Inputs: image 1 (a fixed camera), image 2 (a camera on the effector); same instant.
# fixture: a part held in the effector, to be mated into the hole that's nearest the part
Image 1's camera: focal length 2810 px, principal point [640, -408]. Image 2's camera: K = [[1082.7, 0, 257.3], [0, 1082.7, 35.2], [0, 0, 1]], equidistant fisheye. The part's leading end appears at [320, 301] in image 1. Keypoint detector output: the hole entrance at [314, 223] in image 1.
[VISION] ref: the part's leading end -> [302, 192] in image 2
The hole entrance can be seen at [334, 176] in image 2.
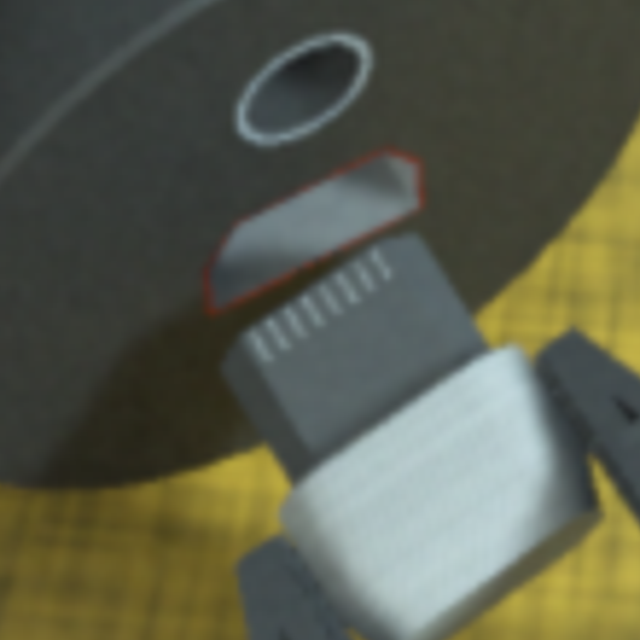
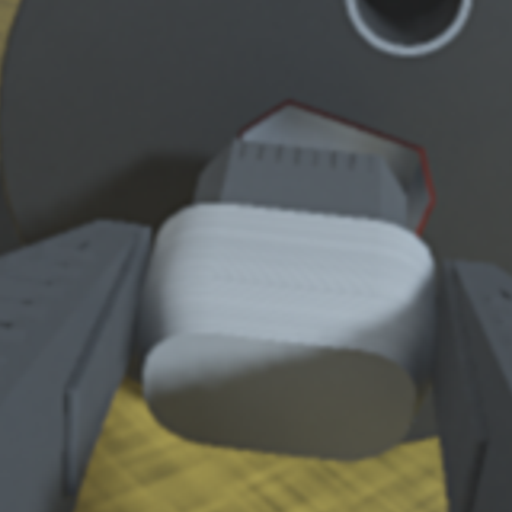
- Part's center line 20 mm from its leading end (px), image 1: [423, 466]
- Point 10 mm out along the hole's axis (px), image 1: [360, 296]
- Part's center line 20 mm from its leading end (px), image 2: [289, 303]
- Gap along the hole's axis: 8.4 mm
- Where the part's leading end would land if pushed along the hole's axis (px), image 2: [305, 166]
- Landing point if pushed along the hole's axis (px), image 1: [282, 239]
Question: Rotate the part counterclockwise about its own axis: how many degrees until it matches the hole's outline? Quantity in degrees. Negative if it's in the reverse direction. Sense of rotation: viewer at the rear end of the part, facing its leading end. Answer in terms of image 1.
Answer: -14
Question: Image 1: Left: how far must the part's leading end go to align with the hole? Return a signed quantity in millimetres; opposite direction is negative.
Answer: -3.7
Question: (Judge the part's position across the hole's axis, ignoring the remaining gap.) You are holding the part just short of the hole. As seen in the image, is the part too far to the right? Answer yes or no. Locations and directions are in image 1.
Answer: No
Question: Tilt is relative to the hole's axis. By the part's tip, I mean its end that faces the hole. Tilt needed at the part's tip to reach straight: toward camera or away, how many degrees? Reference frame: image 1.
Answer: Away, 11°
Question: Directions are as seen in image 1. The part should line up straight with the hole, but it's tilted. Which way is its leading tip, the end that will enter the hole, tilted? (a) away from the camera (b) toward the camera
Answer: b
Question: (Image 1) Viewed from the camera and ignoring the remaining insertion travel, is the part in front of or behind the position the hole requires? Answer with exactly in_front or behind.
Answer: in_front
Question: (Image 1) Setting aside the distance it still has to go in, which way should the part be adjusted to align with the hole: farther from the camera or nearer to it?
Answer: Farther
